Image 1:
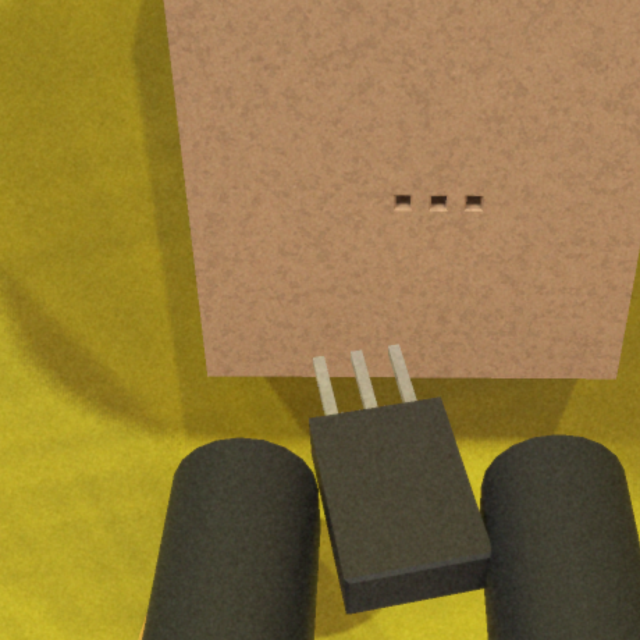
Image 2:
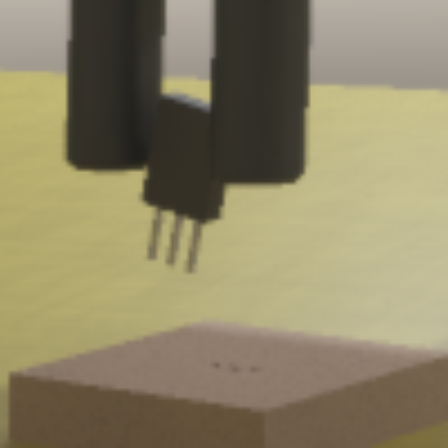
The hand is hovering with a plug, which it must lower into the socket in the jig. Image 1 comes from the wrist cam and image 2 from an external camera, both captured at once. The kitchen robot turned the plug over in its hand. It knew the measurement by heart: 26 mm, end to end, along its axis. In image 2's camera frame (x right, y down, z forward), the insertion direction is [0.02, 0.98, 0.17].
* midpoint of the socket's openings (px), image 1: [438, 203]
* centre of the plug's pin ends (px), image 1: [356, 354]
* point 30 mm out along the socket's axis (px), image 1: [450, 423]
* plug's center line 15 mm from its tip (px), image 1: [390, 478]
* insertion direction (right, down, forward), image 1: [-0.01, -0.64, 0.77]
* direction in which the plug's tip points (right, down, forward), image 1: [-0.22, -0.64, 0.73]
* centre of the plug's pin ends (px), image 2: [170, 265]
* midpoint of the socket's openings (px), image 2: [234, 367]
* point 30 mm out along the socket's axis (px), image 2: [236, 171]
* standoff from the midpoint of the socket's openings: 15.7 mm
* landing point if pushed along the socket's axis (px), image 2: [169, 367]
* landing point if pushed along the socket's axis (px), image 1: [359, 249]

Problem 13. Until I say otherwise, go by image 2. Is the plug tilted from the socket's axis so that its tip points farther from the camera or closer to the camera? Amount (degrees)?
8° farther

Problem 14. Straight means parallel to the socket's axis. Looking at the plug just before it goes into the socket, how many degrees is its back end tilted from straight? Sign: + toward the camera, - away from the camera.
+8°

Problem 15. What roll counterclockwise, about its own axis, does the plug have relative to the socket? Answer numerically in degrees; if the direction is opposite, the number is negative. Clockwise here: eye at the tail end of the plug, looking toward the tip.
1

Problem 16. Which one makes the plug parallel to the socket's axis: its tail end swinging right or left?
left

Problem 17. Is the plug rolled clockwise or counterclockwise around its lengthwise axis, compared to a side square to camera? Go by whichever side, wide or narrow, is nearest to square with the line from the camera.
clockwise

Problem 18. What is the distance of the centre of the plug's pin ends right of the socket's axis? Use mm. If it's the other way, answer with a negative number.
-9.8

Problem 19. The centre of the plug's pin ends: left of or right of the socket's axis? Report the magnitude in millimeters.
9.8 mm left

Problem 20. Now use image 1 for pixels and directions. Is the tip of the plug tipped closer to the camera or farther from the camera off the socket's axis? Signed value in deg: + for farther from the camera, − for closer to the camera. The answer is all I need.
-1
